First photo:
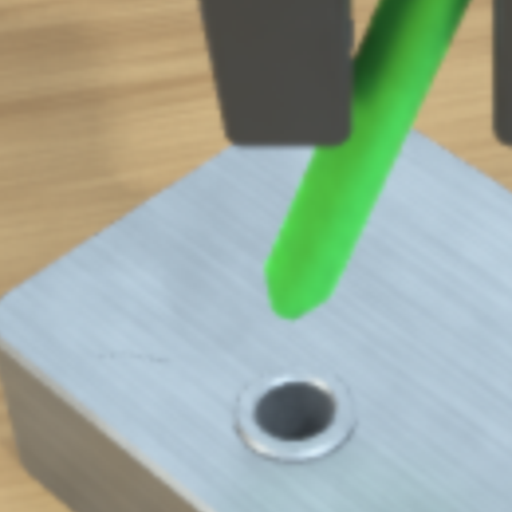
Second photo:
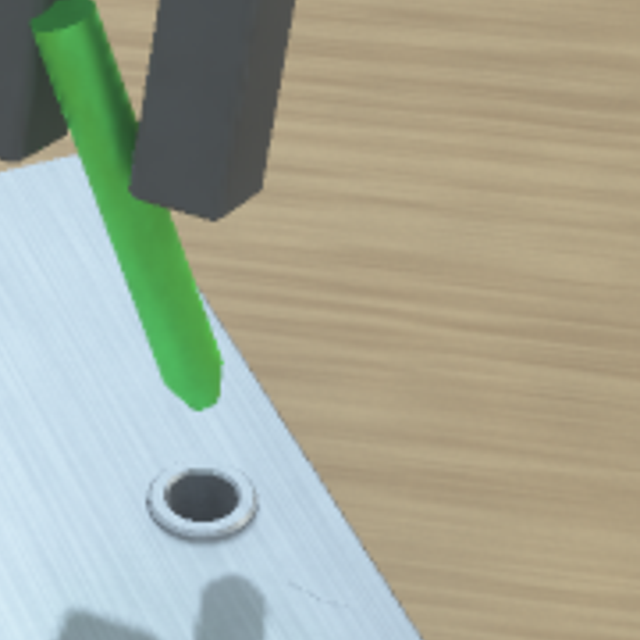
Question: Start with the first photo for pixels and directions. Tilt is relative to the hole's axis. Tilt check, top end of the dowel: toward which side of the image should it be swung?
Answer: Left

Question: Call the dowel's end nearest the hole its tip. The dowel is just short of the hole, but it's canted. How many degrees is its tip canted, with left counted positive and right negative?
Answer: +20°

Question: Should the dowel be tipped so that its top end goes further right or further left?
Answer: left
